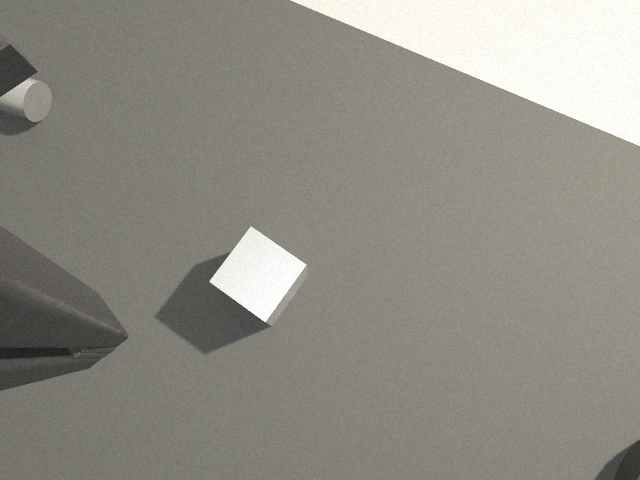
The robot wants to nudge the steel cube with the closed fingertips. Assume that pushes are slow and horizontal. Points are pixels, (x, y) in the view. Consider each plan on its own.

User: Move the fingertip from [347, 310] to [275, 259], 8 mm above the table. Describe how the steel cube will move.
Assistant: It slides, and turns counterclockwise by about 45° (seen from above).

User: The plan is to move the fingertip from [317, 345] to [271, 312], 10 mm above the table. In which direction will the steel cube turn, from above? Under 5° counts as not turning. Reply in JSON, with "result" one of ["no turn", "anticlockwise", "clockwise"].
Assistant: {"result": "clockwise"}

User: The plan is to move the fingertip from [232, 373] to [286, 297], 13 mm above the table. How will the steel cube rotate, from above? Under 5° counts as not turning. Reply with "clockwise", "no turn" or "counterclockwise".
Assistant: counterclockwise

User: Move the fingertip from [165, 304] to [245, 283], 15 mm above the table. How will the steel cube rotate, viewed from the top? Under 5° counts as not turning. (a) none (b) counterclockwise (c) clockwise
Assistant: c

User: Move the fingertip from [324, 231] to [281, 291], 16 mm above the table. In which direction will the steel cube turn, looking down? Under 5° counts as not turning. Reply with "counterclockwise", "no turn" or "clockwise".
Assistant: clockwise

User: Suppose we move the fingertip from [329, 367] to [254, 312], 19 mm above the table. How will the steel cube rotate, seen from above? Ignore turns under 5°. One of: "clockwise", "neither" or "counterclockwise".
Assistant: clockwise

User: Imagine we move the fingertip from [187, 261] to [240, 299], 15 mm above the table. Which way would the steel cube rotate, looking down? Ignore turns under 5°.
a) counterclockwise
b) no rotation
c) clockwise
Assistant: a

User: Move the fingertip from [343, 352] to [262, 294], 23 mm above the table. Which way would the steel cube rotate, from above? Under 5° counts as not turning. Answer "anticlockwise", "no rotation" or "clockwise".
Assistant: clockwise

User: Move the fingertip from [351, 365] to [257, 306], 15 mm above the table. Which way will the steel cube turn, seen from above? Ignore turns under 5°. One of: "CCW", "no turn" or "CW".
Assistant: CW
